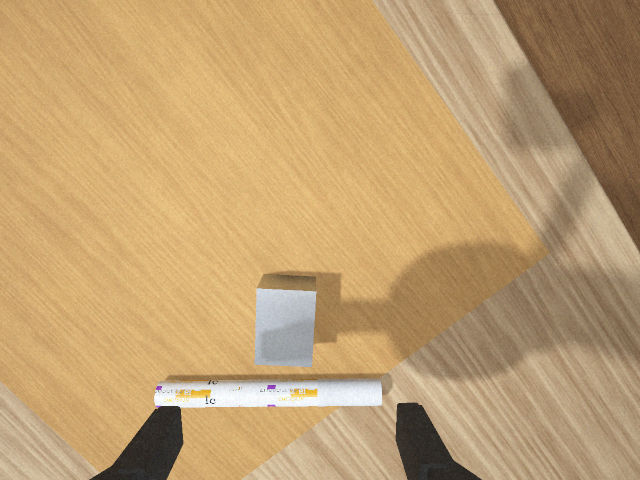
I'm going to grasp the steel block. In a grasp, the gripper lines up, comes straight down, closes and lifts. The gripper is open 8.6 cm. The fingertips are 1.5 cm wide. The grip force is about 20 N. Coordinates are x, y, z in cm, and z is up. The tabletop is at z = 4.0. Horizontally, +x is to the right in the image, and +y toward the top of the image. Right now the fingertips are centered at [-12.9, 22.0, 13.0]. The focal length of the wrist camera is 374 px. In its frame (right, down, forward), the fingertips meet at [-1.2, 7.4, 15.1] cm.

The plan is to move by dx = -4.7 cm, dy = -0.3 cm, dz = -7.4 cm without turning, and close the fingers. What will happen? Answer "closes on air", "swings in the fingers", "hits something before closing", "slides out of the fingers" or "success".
hits something before closing

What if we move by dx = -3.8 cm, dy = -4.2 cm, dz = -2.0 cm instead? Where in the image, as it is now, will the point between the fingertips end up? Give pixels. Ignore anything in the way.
[213, 475]

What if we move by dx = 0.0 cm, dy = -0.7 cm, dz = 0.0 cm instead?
[290, 439]

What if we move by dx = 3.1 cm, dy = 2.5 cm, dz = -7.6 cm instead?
[349, 299]

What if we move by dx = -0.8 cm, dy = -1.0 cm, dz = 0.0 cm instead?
[269, 446]

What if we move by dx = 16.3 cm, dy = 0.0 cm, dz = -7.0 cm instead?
[570, 341]
